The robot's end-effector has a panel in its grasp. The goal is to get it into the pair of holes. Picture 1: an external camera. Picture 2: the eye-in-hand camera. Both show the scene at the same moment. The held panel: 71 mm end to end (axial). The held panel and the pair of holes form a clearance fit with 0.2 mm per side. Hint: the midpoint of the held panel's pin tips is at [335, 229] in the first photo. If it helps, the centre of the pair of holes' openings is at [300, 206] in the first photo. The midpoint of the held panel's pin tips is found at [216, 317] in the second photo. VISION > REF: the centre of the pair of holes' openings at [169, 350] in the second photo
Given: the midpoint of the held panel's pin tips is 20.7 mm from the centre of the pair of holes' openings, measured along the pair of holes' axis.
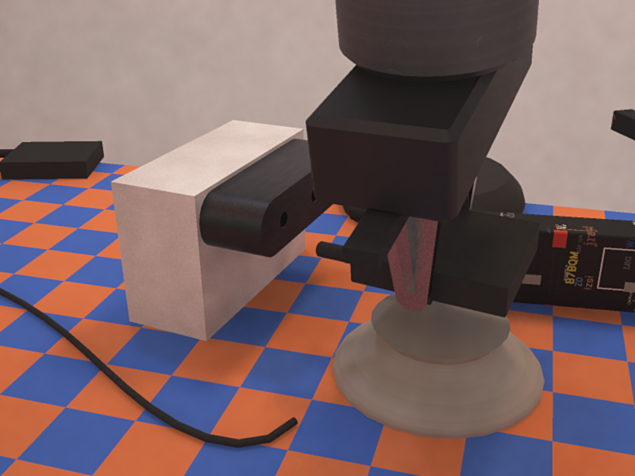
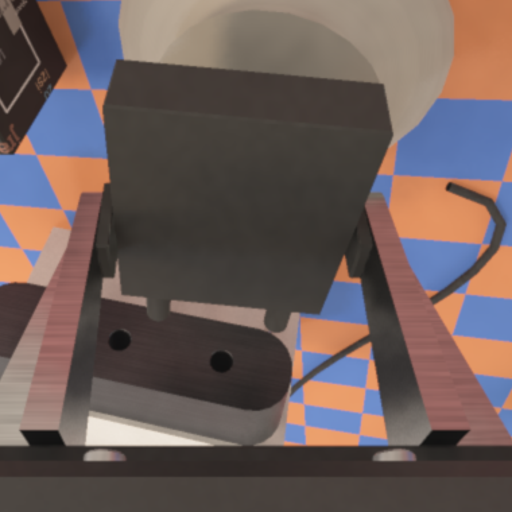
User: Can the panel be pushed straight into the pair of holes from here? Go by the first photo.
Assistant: No. Swing the panel's back end 3° farther from the camera, pivoting on its leading end. Twist it 8° clockwise, as seen from its back end. Move the panel 6 mm up in the image and 10 mm farther from the camera. Then push it straight in.

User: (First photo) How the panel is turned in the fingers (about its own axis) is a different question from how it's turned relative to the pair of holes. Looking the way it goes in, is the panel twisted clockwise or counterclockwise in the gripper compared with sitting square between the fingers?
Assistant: It's twisted clockwise in the gripper.

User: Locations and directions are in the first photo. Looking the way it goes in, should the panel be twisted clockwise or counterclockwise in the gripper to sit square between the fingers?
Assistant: It should be twisted counterclockwise in the gripper.
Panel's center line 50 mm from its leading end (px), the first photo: [464, 255]
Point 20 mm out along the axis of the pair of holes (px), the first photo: [346, 214]
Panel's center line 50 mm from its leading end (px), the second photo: [236, 182]
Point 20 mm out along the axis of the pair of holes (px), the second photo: [166, 313]
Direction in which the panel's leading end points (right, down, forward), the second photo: [-0.05, 0.66, 0.75]
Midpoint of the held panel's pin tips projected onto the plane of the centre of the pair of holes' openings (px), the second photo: [215, 355]
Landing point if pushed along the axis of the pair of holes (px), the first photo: [286, 220]
